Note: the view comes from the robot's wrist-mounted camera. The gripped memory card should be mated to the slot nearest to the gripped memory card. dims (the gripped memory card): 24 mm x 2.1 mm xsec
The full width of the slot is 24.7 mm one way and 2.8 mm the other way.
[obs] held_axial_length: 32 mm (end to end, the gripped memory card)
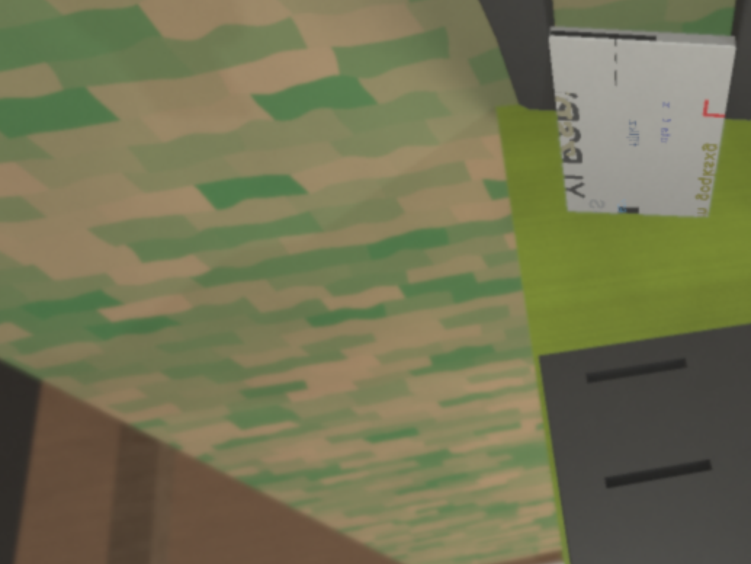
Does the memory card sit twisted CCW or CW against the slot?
It sits twisted 12° CW.
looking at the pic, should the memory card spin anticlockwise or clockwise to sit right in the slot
anticlockwise
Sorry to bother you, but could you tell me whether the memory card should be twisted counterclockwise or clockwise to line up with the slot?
Counterclockwise
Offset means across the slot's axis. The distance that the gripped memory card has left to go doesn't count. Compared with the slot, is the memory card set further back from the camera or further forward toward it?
Further back
